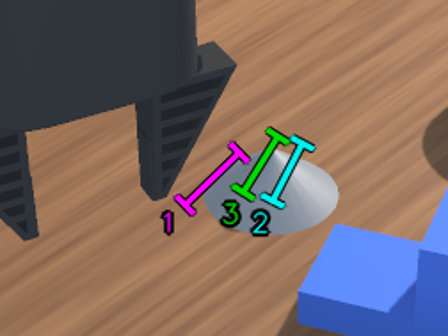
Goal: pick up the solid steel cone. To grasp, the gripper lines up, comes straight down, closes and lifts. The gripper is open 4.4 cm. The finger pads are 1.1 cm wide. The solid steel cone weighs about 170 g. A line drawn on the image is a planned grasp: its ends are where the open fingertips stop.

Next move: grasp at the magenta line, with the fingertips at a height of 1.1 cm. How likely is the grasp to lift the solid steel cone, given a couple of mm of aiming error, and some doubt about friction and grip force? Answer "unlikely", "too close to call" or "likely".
unlikely
